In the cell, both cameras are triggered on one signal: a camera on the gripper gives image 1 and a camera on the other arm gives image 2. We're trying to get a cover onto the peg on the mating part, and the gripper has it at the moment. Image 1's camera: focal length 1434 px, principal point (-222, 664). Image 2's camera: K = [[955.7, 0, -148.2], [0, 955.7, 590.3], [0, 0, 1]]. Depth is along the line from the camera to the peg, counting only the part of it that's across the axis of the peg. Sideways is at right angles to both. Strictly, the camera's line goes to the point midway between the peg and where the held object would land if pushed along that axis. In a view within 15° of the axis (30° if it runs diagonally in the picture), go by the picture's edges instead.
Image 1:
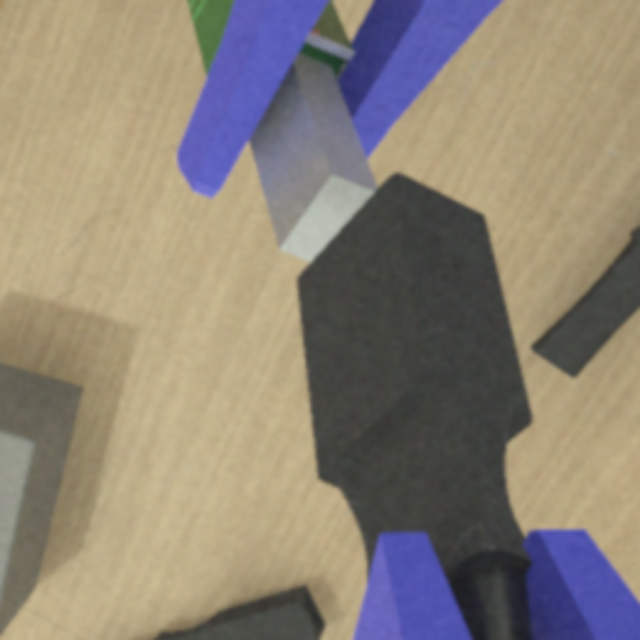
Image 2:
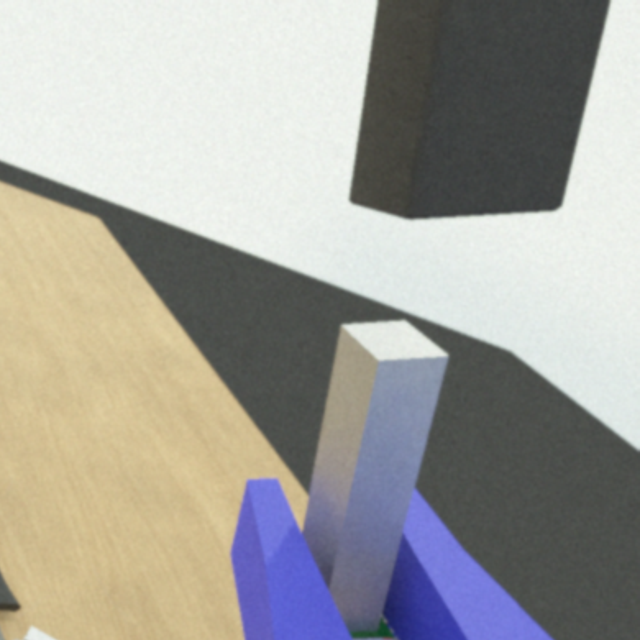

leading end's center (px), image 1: (387, 248)
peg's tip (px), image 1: (329, 222)
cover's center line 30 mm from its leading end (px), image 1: (431, 507)
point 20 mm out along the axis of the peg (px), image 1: (370, 347)
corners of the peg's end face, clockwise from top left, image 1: (332, 174), (380, 193), (326, 268), (279, 249)
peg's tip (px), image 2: (392, 339)
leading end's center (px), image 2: (445, 207)
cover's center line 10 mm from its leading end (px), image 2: (475, 44)
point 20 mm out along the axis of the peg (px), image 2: (455, 57)
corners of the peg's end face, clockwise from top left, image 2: (341, 325), (404, 321), (448, 355), (379, 360)
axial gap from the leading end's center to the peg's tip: 11.1 mm
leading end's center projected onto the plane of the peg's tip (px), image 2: (409, 359)
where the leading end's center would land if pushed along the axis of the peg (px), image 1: (362, 182)
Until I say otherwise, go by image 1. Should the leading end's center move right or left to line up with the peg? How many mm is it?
left, 3.7 mm
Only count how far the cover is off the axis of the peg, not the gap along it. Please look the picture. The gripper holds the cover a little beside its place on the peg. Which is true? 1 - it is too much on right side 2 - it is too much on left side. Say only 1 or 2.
1
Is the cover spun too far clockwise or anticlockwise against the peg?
clockwise
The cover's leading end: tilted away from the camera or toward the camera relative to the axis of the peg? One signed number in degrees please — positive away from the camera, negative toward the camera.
-4
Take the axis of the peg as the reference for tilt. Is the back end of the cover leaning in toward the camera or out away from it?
away
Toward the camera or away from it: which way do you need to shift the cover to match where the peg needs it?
Away
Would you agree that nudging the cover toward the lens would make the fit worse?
Yes
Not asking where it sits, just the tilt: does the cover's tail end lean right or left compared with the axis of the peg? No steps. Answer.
left
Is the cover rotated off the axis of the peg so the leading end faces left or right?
right
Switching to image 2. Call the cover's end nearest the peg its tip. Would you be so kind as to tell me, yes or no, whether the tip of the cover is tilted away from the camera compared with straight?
No
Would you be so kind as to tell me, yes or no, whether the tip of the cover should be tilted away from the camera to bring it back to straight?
Yes
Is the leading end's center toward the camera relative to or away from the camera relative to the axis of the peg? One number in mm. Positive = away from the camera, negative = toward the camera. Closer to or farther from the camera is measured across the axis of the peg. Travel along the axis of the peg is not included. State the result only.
-4.2
